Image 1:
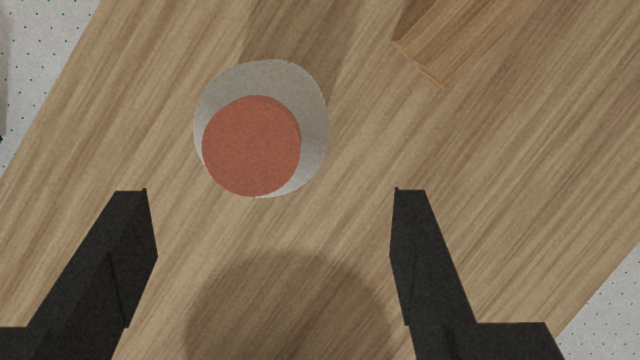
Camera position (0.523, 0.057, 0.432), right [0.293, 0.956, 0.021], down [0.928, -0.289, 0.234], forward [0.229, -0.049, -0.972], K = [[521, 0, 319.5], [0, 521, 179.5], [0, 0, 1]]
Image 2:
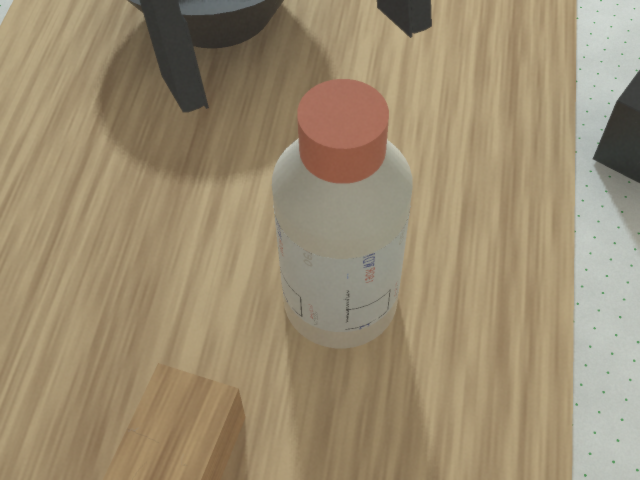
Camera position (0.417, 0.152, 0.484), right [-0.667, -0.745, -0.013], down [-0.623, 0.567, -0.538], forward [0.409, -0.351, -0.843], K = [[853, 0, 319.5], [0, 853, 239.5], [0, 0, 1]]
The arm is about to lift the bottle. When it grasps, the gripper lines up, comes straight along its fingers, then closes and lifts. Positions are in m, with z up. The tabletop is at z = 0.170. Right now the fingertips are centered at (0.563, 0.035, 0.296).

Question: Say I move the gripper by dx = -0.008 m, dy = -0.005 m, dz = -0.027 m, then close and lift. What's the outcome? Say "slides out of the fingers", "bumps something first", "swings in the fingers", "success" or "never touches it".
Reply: success

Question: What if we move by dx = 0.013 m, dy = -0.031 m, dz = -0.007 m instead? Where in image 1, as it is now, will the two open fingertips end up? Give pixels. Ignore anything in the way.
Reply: (74, 287) and (297, 285)

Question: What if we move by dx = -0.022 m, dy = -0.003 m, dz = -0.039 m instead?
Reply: (154, 129) and (348, 129)

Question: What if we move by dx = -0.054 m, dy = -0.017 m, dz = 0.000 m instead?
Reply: (10, 45) and (272, 46)
